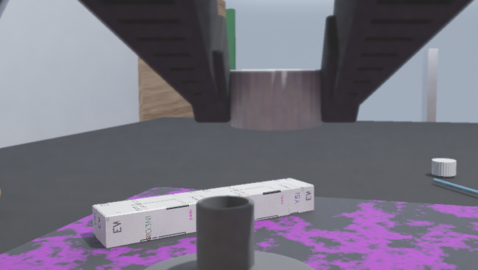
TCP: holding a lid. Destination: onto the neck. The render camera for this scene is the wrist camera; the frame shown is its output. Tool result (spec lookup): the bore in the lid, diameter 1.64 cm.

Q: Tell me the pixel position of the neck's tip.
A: [225, 201]
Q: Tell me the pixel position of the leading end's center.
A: [276, 124]
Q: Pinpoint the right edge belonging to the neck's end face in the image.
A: [254, 201]
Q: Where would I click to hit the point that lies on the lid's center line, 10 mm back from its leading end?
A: [275, 82]
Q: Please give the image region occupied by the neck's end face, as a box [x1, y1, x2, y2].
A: [195, 194, 254, 209]
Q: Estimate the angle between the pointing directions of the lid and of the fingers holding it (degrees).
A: 46°
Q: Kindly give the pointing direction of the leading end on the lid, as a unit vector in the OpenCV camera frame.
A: [0.01, 0.99, 0.10]
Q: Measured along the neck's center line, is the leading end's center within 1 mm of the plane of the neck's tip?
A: No
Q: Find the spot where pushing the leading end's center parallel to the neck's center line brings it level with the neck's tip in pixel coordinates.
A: [276, 214]
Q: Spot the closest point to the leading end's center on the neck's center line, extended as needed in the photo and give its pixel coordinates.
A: [224, 120]
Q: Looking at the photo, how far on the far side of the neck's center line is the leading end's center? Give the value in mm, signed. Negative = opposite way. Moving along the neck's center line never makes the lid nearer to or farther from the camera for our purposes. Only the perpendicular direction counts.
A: -13
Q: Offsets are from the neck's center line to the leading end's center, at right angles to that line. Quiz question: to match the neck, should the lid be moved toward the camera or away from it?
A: Away from it
